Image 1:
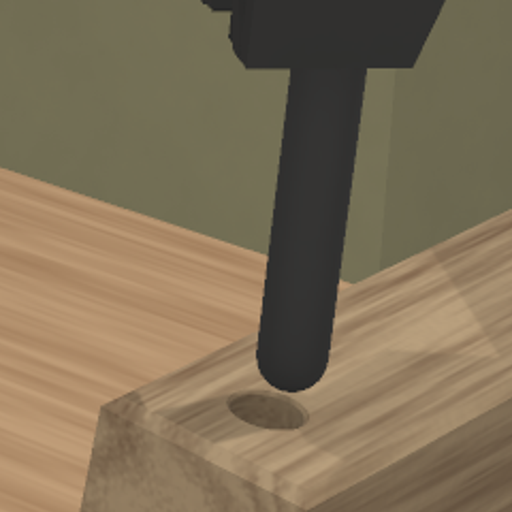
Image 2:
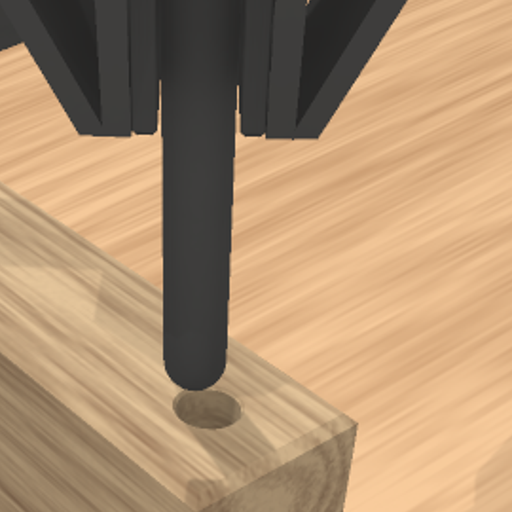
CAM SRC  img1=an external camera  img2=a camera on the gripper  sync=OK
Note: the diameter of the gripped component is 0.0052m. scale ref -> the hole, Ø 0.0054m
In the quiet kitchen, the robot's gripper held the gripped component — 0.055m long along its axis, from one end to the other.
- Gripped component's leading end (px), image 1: [288, 387]
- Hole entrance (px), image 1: [267, 409]
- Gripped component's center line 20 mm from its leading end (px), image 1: [321, 126]
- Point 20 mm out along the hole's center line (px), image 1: [325, 153]
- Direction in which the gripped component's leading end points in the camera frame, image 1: [-0.07, 0.86, 0.51]
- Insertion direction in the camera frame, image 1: [-0.16, 0.84, 0.52]
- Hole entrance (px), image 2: [208, 406]
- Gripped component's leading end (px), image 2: [194, 382]
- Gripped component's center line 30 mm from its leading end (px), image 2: [200, 37]
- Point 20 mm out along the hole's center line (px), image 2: [223, 186]
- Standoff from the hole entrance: 1 mm
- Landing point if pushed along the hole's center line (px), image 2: [194, 394]
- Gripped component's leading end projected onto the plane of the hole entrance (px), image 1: [285, 402]
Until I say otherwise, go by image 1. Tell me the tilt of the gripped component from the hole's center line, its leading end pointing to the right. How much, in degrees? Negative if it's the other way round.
5
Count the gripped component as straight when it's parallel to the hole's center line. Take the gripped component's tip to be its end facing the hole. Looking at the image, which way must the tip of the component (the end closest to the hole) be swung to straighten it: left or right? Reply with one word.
left
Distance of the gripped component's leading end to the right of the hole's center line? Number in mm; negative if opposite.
1
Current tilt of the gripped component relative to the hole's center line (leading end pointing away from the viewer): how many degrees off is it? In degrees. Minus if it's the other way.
0
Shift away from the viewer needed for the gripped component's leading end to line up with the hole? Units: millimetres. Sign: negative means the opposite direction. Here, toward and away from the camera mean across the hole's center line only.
-2
